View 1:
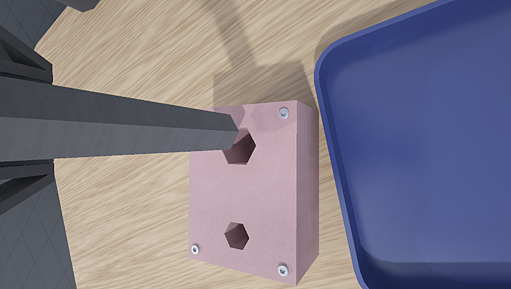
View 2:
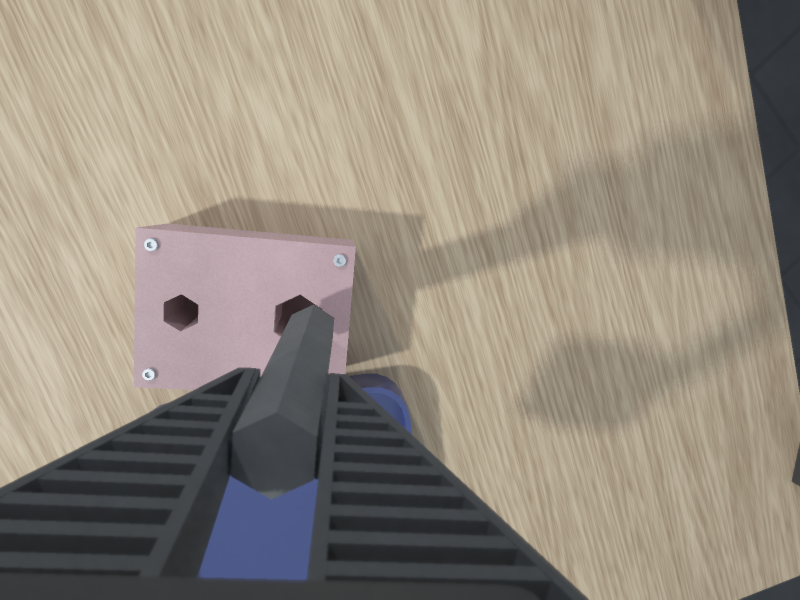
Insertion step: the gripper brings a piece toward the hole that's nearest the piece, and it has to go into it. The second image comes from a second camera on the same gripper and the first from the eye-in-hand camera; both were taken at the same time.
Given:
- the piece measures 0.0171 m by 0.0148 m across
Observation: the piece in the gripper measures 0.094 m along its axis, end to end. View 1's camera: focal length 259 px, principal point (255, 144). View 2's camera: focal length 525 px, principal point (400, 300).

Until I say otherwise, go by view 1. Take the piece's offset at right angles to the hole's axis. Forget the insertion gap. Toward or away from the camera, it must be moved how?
Toward the camera

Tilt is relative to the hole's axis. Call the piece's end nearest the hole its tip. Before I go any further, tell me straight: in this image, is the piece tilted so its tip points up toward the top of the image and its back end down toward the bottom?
Yes

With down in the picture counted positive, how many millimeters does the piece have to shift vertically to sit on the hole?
5.5 mm

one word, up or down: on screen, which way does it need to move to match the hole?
down
